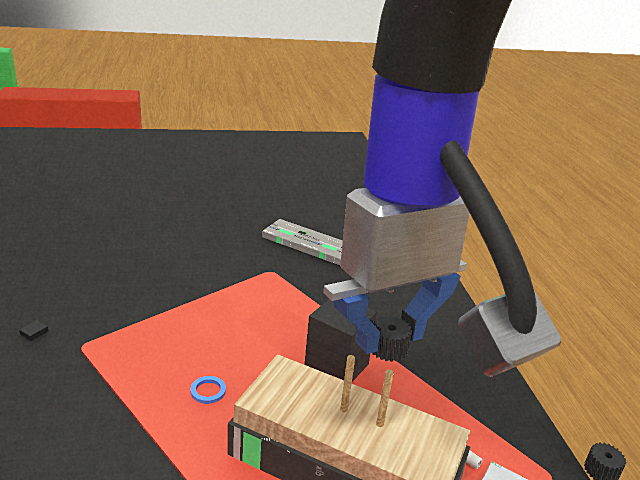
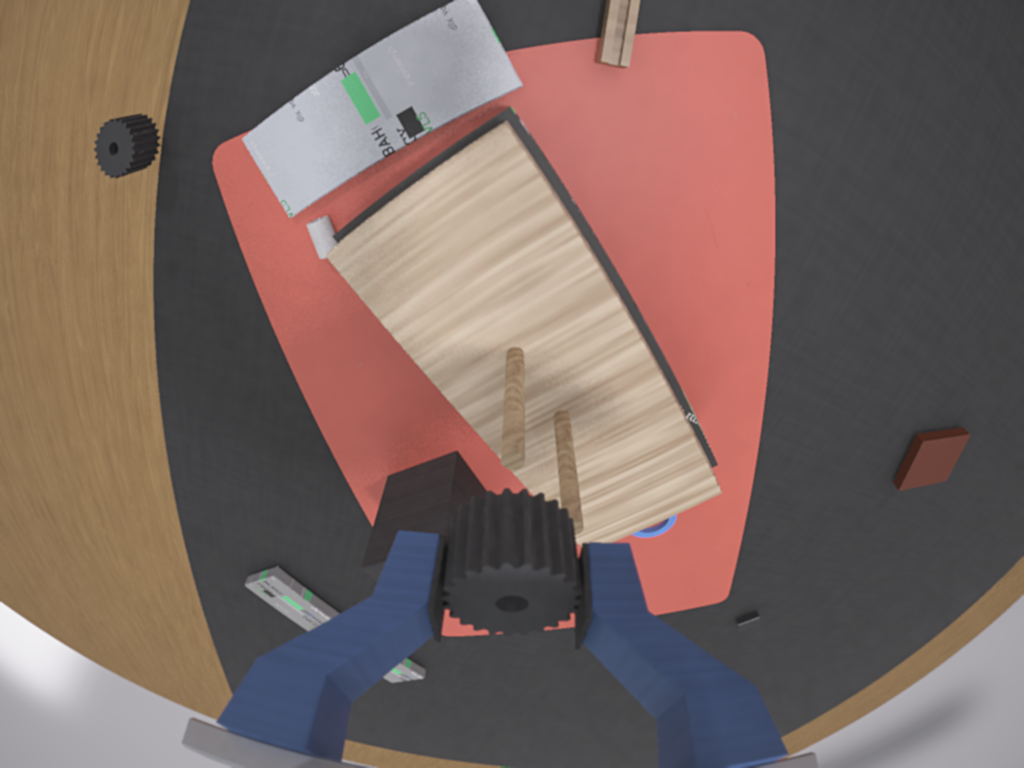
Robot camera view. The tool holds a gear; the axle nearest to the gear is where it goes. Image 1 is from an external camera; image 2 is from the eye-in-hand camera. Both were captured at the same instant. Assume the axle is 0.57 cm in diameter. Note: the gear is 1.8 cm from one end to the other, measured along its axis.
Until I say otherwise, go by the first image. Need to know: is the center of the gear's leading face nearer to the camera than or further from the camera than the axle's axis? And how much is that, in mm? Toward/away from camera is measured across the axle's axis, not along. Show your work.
The first image: leading end at [388, 348], axle at [389, 372]
The second image: leading end at [511, 531], axle at [513, 461]
Let g be the gap along the axis, d the offset away from the first image's camera, and s the offset to the right in the first image
s ≈ -3.5 mm
In the first image it looks 15.4 mm out along the axis: 0.76 g + 0.65 d = 15.4
In the second image it looks 0.0 mm across the axis (right is positive): -0.67 d - 0.74 s = 0.0
Solving: g = 17.0 mm, d = 3.9 mm
Answer: further, 3.9 mm
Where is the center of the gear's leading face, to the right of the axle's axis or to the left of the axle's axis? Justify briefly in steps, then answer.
Leading end at [388, 348], axle at [389, 372]
Gap along the axis ≈ 17.0 mm
Pushed straight on, it lands at [385, 367]
Its miss has a component of 5.1 px to the left
Scale that way ≈ 1.45 px/mm
Offset = 5.1 / 1.45 = 3.5 mm
Answer: left
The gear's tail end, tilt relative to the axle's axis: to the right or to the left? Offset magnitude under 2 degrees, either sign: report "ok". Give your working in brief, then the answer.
Leading end at [388, 348]
10 mm back along its center line: [390, 337]
If it were straight, that would be at [390, 337]
The difference has a component of 0.2 px to the left
At about 1.49 px/mm, that's 0.2 / 1.49 = 0.1 mm
Its tail end leans asin(0.1 / 10) = 1° that way, so its leading end points to the right
Answer: ok
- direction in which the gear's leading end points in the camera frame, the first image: [-0.07, 0.86, 0.51]
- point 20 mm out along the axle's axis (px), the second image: [511, 526]
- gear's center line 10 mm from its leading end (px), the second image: [511, 569]
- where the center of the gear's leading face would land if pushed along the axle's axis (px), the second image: [512, 477]
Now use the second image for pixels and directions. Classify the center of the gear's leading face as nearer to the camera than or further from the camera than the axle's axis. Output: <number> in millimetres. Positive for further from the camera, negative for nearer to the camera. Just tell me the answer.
+5.2
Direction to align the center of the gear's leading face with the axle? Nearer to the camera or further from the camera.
nearer
